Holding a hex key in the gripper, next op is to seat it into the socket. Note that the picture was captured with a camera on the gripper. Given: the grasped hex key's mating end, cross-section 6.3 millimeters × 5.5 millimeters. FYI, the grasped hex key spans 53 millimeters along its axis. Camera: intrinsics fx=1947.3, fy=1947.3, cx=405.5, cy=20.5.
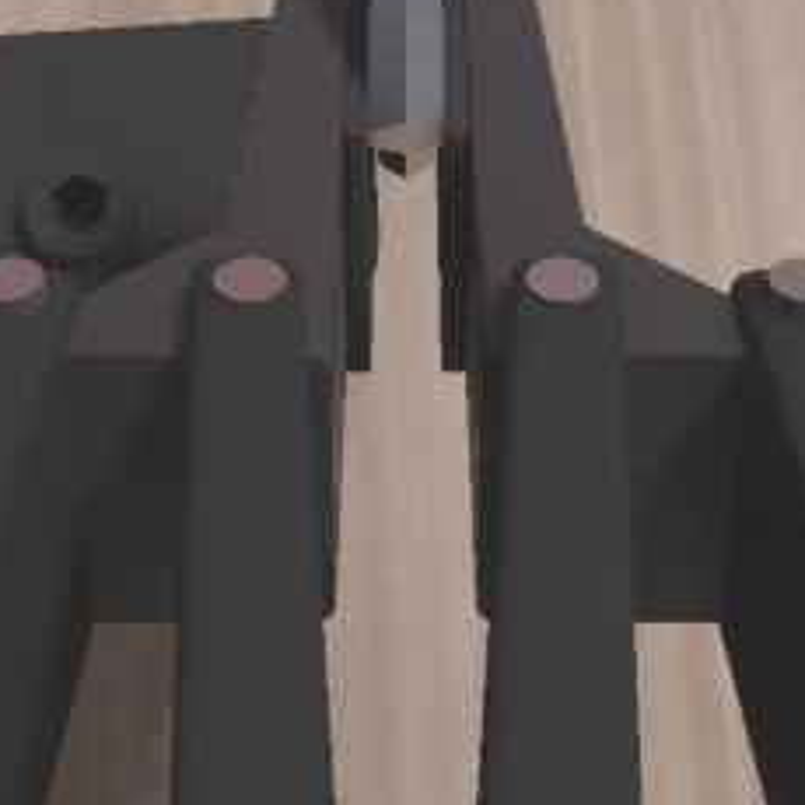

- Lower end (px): (405, 151)
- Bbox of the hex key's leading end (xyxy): [379, 124, 432, 179]
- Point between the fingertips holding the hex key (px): (406, 41)
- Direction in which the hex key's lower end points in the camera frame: [0.00, 0.41, 0.91]
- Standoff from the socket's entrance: 4.7 mm
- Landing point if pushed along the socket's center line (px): (405, 167)
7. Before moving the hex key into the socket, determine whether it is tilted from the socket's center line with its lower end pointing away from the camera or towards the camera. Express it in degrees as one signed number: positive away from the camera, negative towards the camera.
0.0
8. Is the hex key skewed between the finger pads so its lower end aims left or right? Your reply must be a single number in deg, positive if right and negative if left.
0.0
